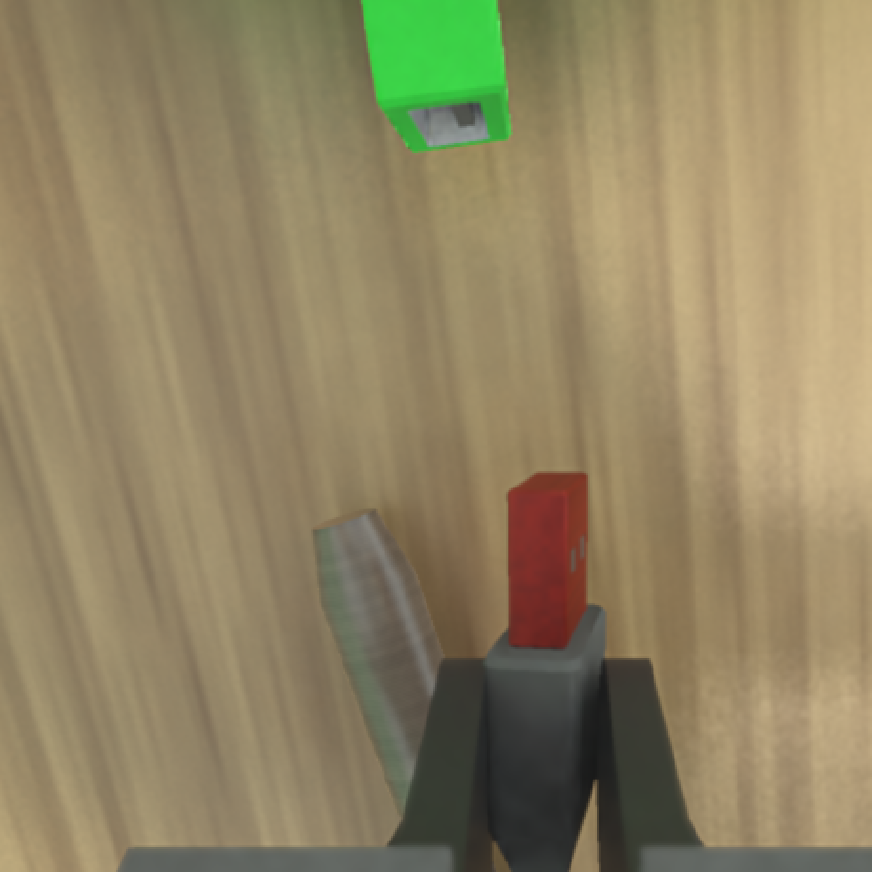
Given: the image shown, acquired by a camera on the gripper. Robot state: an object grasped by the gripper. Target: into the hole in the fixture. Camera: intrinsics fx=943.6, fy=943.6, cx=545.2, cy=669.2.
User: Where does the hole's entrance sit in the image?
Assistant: (452, 125)

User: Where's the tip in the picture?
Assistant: (550, 480)

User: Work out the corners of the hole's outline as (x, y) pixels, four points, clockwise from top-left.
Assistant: (407, 110), (479, 100), (489, 138), (428, 146)

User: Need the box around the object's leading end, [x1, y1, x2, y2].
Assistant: [506, 471, 588, 491]

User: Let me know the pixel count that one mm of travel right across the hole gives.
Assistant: 13.3

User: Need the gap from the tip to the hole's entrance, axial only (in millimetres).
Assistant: 26

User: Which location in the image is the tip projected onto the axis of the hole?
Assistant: (498, 477)

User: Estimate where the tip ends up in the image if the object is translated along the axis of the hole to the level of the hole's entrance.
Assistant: (506, 98)

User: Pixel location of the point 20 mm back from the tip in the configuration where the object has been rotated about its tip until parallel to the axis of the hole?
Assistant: (577, 716)

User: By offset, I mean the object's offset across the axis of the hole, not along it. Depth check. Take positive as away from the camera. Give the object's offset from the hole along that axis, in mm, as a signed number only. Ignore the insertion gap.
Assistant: -6

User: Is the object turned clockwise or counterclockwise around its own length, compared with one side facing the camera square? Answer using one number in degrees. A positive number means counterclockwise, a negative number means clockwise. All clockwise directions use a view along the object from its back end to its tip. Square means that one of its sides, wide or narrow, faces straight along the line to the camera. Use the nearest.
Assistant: 9.6

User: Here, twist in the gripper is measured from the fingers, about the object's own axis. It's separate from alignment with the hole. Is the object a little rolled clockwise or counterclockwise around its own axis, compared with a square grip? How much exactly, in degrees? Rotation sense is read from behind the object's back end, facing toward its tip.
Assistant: 9.9° counterclockwise

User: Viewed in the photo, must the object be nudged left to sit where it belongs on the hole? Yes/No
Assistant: Yes

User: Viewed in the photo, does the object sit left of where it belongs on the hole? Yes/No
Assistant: No

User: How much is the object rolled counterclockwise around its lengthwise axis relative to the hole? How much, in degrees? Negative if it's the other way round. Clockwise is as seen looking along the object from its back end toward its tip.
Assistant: 9.9
